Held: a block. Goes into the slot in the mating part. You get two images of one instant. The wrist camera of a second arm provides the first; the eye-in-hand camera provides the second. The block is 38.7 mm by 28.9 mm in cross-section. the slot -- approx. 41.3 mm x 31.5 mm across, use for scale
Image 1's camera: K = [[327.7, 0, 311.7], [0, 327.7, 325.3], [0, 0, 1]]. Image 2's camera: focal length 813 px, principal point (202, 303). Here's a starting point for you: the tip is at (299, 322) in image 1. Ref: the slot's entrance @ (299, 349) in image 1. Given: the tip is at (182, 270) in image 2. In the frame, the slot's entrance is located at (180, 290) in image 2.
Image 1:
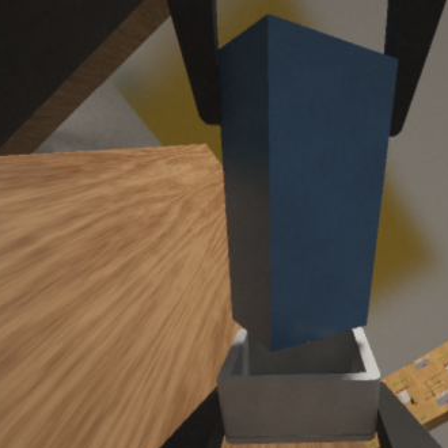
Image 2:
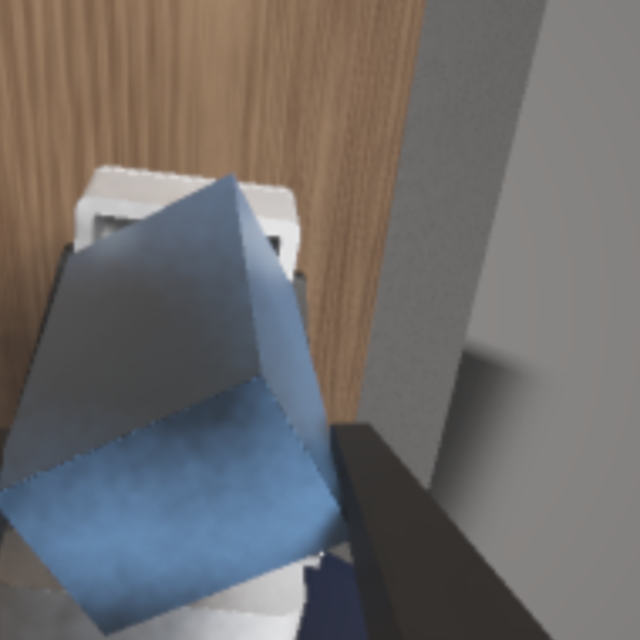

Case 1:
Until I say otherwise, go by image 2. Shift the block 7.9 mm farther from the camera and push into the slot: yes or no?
No. Tilt the block's rear end 3° left, pivoting on its tip. Turn it 34° clockwise, as seen from its rear end. Then make that move, and push it straight in.

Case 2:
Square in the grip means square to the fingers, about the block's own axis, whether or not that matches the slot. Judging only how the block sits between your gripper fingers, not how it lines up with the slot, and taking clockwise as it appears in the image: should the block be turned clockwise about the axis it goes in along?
Yes

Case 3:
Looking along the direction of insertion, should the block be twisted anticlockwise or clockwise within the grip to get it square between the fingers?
clockwise
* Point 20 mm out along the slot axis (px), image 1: (297, 294)
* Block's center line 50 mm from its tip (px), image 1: (303, 168)
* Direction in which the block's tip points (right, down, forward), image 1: [-0.04, 0.91, 0.41]
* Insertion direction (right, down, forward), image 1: [0.01, 0.92, 0.40]
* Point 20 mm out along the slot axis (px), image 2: (174, 331)
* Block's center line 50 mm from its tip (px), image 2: (178, 401)
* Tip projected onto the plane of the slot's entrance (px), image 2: (184, 258)
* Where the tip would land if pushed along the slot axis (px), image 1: (299, 339)
